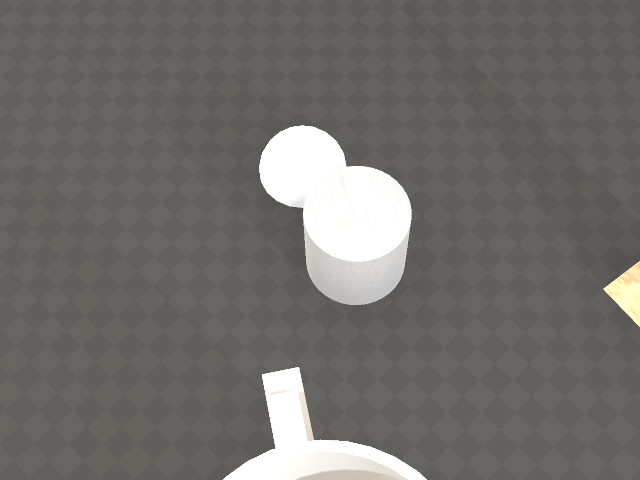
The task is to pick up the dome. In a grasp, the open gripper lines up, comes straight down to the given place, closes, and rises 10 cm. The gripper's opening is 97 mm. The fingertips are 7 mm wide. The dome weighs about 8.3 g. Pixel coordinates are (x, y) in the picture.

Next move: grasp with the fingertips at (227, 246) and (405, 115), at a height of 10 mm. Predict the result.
It slips out of the fingers as they lift.
